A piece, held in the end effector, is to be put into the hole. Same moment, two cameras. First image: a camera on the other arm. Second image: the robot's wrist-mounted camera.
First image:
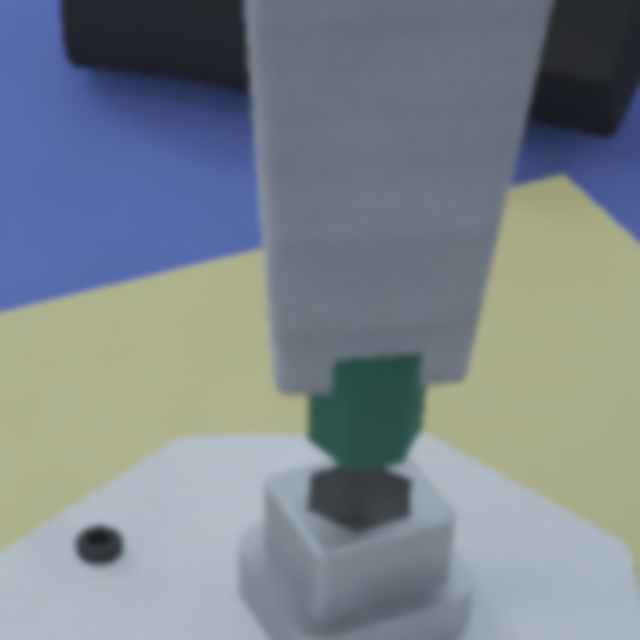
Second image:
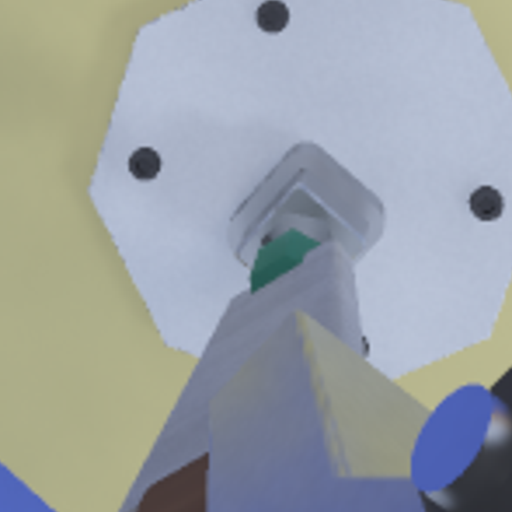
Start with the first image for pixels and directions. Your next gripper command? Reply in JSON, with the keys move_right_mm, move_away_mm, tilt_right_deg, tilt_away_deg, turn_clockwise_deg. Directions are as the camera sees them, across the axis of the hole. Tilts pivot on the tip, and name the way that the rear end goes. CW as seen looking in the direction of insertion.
{"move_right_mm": 0.0, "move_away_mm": 0.0, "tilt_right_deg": 0, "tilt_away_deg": -1, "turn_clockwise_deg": -16}
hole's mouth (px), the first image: [359, 494]
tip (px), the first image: [364, 437]
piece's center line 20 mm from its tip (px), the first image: [382, 203]
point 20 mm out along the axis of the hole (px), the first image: [375, 275]
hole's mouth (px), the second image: [299, 249]
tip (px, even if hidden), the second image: [295, 266]
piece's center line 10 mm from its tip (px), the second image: [287, 300]
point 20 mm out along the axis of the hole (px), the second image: [283, 316]
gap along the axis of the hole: 6 mm
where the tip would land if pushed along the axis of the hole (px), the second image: [299, 249]
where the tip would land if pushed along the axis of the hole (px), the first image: [360, 494]
